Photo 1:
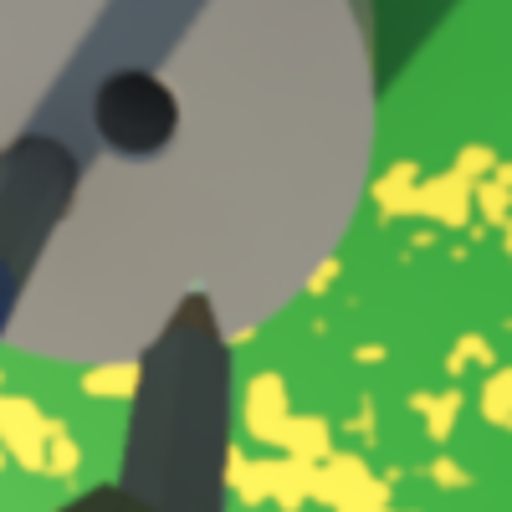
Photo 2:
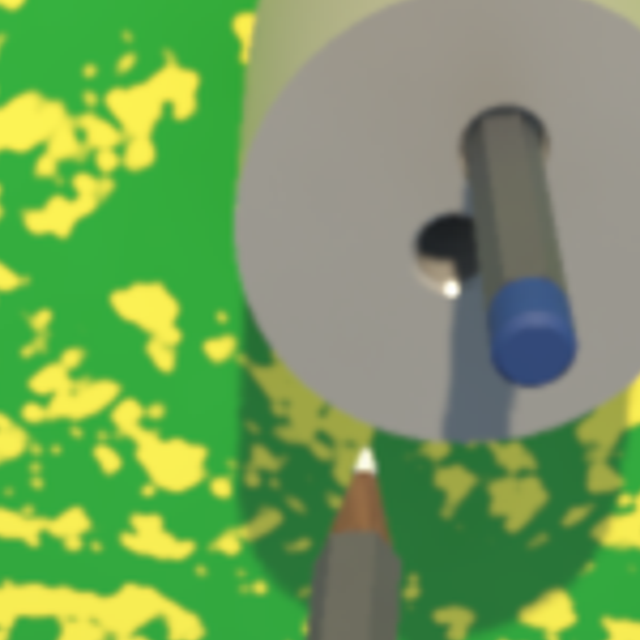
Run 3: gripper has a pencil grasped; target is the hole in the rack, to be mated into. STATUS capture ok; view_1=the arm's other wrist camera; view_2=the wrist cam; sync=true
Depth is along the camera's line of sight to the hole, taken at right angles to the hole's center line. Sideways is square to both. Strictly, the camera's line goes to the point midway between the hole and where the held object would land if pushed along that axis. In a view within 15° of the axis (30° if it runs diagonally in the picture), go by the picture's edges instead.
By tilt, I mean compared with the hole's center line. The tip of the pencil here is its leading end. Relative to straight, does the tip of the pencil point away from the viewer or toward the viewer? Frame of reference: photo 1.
toward
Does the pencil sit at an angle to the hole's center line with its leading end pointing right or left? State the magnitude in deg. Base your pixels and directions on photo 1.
3.0 degrees left
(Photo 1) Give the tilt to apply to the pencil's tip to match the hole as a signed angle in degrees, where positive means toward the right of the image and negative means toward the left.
+3.0°
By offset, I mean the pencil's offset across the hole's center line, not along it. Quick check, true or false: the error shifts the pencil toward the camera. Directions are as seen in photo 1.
False
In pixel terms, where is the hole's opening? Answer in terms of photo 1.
(135, 115)
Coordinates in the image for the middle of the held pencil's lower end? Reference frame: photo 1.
(198, 283)
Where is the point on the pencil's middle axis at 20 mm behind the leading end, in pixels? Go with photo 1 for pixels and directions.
(187, 373)
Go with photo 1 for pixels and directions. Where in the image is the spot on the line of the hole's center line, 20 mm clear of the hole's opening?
(114, 163)
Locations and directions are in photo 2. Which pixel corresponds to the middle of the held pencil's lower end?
(366, 453)
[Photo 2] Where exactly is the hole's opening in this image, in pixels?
(453, 253)
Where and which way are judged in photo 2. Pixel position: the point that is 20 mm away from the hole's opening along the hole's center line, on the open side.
(461, 338)
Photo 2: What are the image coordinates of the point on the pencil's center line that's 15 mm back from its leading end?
(359, 534)
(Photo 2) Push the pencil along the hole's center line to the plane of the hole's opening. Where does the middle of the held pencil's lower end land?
(361, 262)
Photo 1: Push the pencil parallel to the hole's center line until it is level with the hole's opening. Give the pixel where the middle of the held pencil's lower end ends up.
(227, 163)
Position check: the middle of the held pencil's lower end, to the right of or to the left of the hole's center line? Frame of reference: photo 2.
Left
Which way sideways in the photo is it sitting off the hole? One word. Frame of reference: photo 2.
left
